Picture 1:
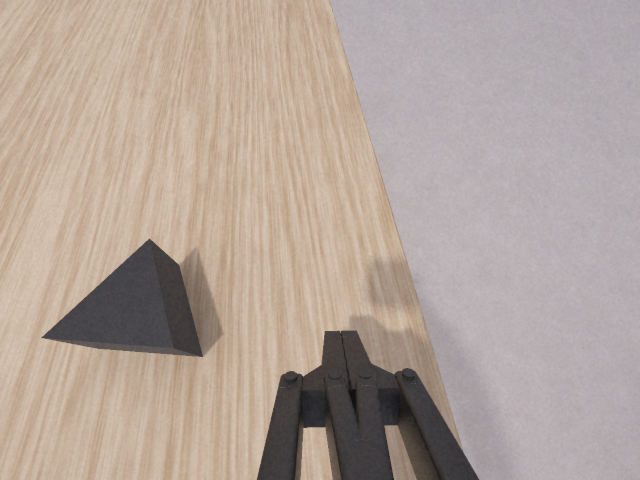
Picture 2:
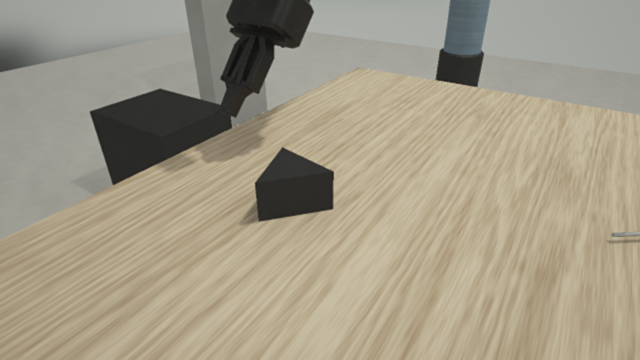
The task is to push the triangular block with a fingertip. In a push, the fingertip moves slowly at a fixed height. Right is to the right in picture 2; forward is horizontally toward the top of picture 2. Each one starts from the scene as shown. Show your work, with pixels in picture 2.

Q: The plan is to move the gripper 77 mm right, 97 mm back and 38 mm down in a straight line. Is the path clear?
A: Path of the gripper's tip: (227, 114) to (293, 189)
Height above the table: 55 mm to 17 mm
After 80 mm, a finger hits the triangular block at (282, 147).
Answer: No.

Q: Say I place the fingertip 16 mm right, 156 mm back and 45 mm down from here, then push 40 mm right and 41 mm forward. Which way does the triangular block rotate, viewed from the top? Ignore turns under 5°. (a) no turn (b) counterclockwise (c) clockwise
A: Center of mass: (291, 185)
Path: (215, 234) to (269, 206)
The line of the push goes through the center of mass.
That leaves almost no lever to turn it.
Answer: a

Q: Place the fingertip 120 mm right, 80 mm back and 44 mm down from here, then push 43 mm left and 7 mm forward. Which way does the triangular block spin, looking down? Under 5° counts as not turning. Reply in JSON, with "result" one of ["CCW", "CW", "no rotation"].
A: Center of mass: (291, 185)
Path: (337, 185) to (294, 181)
Looking along the push, its line passes 22 mm right of the center of mass.
Pushing on the right turns it counterclockwise.
Answer: {"result": "CCW"}

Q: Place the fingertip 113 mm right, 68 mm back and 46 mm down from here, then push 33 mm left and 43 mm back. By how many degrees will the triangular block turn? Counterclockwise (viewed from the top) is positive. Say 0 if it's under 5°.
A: Center of mass: (291, 185)
Path: (329, 180) to (295, 204)
Looking along the push, its line passes 13 mm left of the center of mass.
Pushing on the left turns it clockwise.
Answer: -31
